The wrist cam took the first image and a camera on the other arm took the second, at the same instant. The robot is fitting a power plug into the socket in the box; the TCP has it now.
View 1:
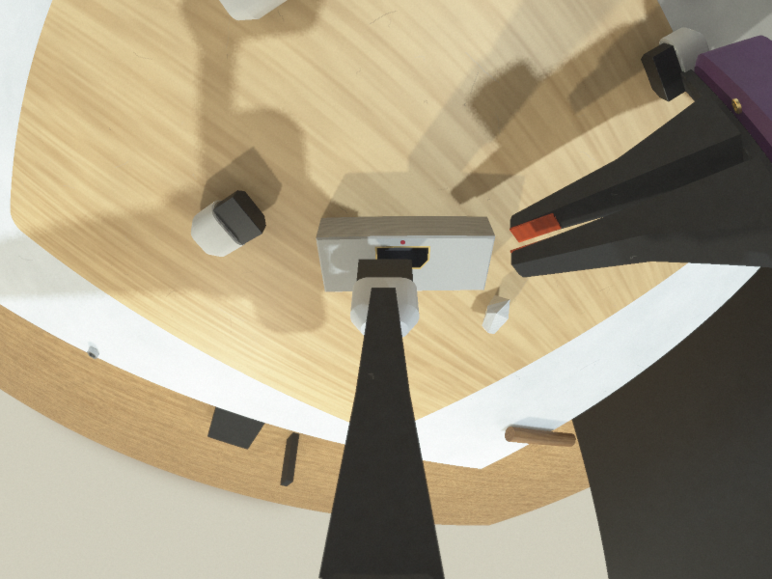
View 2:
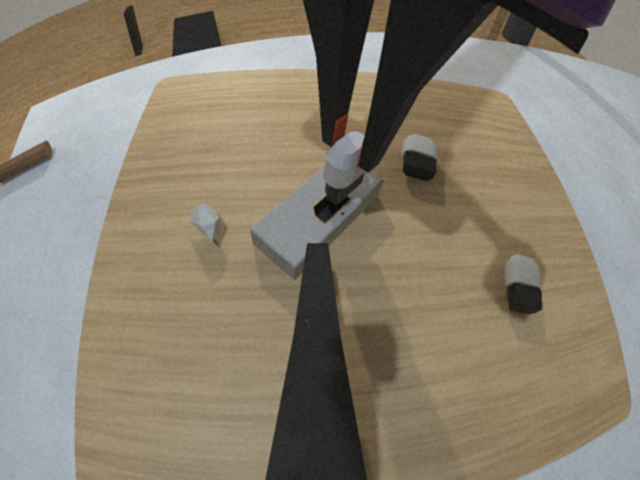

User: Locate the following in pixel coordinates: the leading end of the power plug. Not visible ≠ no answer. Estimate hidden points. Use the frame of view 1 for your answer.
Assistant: (384, 268)

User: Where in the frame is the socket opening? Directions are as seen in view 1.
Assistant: (402, 258)

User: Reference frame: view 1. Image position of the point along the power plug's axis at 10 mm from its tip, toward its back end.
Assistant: (384, 285)

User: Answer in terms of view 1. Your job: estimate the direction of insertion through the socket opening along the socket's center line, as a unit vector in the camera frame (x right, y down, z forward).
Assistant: [0.00, -0.68, 0.74]

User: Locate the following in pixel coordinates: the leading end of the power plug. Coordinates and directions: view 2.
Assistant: (341, 188)

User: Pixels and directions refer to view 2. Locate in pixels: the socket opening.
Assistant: (330, 204)

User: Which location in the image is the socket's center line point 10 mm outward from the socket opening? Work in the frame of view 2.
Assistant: (332, 193)

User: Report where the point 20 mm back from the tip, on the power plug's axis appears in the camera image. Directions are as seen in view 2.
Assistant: (347, 161)

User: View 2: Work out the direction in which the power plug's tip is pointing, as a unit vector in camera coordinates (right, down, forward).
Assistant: [-0.08, 0.48, 0.87]

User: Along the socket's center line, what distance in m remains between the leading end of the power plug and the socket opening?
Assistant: 0.0076 m

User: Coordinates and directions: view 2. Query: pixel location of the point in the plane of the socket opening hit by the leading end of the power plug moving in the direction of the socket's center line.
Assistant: (339, 196)

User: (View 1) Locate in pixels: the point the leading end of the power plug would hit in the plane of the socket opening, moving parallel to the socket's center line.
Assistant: (384, 257)

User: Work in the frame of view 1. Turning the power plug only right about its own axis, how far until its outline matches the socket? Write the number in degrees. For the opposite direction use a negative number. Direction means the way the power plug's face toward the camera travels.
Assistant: -2

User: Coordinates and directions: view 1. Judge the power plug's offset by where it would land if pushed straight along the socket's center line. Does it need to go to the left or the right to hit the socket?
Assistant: right

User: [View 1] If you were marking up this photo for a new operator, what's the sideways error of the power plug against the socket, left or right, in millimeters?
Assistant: Left, 7.5 mm

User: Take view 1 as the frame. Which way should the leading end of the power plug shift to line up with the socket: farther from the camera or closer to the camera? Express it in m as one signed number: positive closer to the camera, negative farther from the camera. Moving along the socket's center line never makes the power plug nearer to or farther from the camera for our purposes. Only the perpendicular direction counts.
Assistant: -0.0005

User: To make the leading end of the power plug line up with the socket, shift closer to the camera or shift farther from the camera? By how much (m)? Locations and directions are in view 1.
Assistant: 0.0005 m farther

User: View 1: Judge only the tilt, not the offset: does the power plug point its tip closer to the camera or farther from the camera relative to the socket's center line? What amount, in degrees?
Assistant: 0 degrees

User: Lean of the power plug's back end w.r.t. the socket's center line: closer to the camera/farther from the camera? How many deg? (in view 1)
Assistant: 0 degrees
